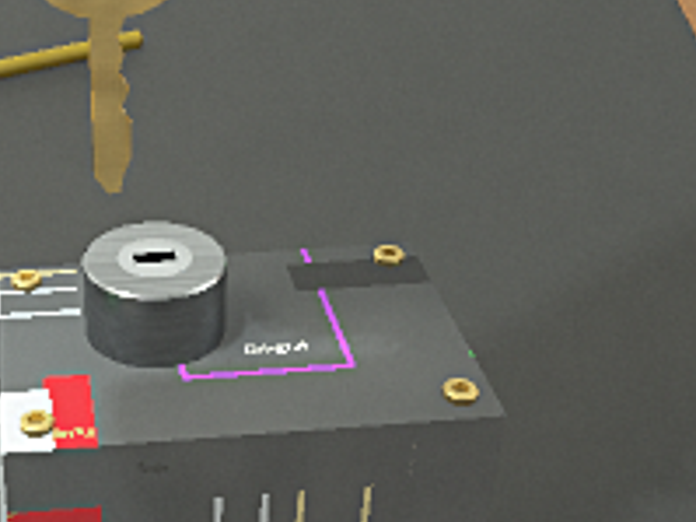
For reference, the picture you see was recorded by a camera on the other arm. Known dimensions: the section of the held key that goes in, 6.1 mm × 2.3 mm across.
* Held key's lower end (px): (113, 189)
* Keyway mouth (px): (154, 257)
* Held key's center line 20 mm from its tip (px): (110, 71)
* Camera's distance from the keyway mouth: 20.5 cm
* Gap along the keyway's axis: 11.5 mm
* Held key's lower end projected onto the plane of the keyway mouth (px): (114, 251)

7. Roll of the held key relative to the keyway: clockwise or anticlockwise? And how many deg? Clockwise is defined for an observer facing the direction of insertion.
Can't tell exactly from this view: probably between 14° clockwise and 28° anticlockwise. A closer look or another angle would help.

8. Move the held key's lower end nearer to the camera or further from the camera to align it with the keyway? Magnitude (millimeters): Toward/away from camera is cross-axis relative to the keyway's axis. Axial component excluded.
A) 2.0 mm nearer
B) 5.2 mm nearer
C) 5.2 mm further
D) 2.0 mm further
A

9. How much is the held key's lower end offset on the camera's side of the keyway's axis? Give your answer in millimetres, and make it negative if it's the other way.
-2.0
